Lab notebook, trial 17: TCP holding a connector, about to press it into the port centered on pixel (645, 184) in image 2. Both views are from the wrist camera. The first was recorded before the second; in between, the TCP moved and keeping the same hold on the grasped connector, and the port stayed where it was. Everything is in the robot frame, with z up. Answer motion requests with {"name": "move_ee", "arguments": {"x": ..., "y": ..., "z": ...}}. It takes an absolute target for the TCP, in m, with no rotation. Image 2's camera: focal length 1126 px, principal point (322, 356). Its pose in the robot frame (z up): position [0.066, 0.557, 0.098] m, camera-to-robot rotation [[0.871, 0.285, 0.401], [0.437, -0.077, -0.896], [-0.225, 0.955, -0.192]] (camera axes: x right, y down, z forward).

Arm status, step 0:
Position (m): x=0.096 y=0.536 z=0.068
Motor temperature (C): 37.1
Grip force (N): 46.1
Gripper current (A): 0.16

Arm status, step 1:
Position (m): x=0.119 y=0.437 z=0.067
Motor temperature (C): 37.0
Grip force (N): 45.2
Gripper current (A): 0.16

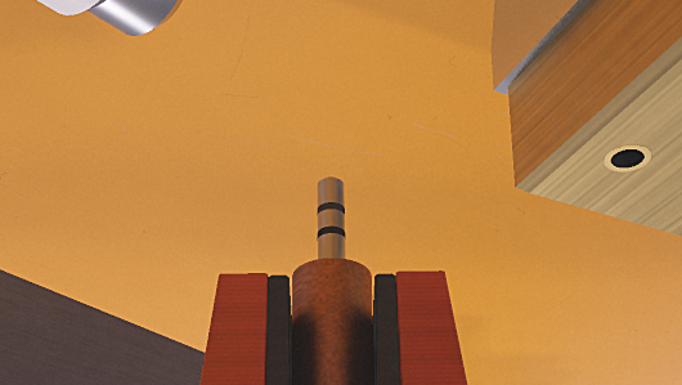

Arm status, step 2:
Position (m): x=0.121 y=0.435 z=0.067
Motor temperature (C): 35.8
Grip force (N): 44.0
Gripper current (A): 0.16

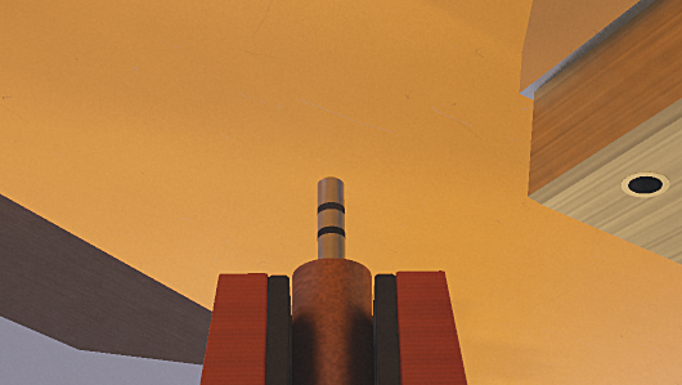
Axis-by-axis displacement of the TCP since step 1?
x=0.002 y=-0.002 z=0.000
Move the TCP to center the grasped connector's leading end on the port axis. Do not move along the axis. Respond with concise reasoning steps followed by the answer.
Now at x=0.121 y=0.435 z=0.067
Move by x=0.035 y=0.020 z=-0.004
x: 0.121 + 0.035 = 0.156
y: 0.435 + 0.020 = 0.455
z: 0.067 - 0.004 = 0.063
So: {"name": "move_ee", "arguments": {"x": 0.156, "y": 0.455, "z": 0.063}}
